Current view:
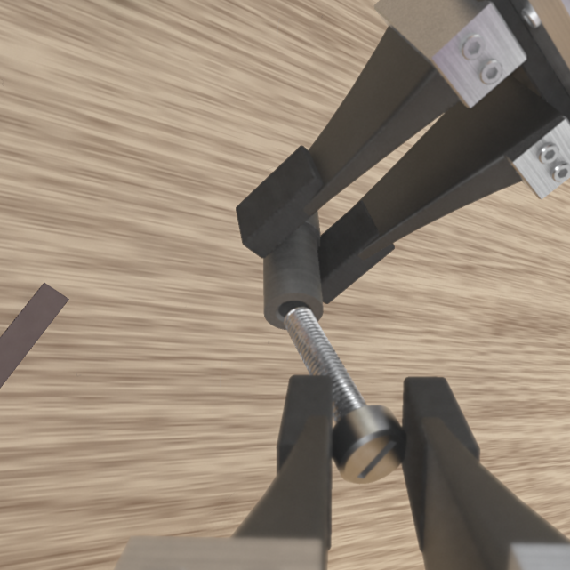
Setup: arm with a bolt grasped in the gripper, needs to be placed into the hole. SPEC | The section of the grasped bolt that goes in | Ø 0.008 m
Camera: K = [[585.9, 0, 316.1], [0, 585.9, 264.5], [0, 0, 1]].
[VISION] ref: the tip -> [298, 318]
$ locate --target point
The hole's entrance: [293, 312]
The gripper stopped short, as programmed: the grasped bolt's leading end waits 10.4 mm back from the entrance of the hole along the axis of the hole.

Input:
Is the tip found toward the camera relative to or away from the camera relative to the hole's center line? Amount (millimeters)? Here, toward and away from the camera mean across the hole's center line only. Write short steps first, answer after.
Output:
Tip at [298, 318], hole at [293, 312]
Gap along the axis ≈ 10.4 mm
Pushed straight in, it lands at [296, 288]
Its miss has a component of 23.6 px toward the camera
Scale that way ≈ 2.34 px/mm
Offset = 23.6 / 2.34 = 10.1 mm
Answer: 10.1 mm toward

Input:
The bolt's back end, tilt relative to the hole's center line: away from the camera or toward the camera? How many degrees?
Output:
12 degrees toward

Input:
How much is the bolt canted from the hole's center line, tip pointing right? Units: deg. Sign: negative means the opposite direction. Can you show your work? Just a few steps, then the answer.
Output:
Tip at [298, 318]
30 mm back along its center line: [344, 401]
If it were straight, that would be at [304, 426]
The difference has a component of 40.3 px right
At about 4.58 px/mm, that's 40.3 / 4.58 = 8.8 mm
Its back end leans asin(8.8 / 30) = 17° that way, so its tip points left
Answer: -17

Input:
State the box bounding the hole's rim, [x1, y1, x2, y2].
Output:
[278, 302, 308, 321]

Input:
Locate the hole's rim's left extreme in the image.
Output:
[278, 313]

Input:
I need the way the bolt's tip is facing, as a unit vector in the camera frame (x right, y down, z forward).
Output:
[-0.36, -0.53, 0.77]
